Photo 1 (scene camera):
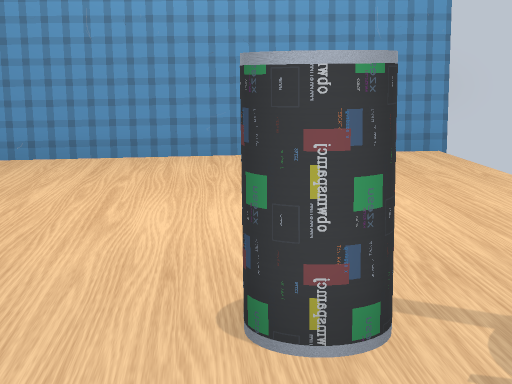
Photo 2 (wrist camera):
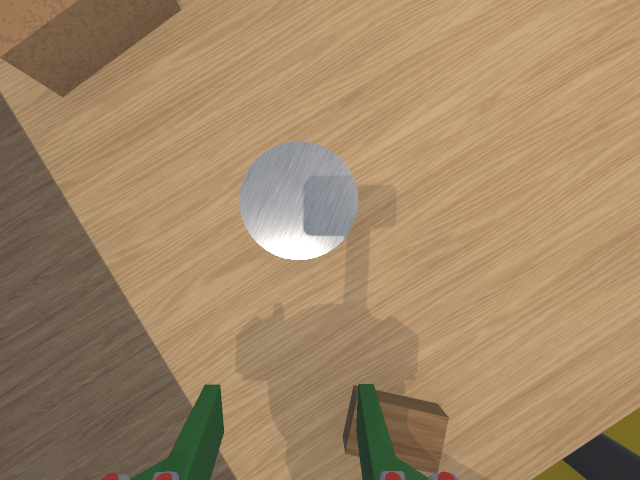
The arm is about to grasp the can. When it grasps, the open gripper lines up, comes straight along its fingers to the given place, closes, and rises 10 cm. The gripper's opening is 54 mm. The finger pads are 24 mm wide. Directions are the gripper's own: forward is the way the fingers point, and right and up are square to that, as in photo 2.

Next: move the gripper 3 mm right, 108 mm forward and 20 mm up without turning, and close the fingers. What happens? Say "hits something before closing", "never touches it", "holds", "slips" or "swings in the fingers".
slips

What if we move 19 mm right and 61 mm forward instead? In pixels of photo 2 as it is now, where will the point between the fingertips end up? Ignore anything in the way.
[331, 329]

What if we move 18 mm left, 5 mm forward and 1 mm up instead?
[247, 398]
